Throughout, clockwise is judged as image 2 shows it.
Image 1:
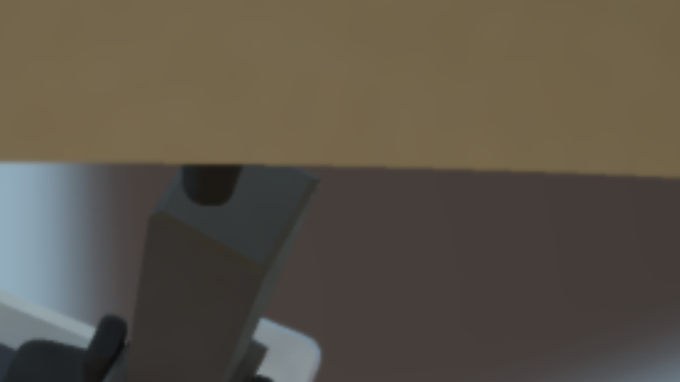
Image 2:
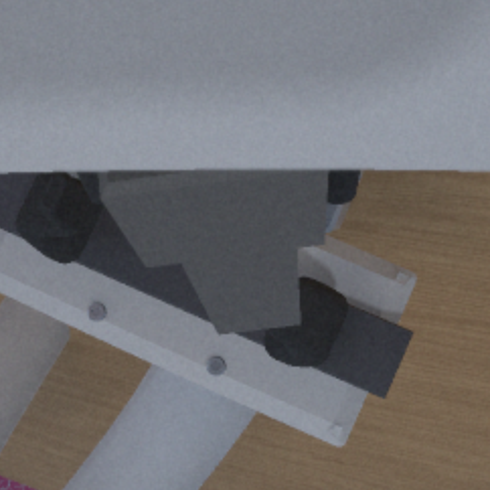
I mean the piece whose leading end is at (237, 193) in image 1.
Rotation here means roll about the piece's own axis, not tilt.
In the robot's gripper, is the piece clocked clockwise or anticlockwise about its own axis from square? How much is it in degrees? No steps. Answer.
7° anticlockwise
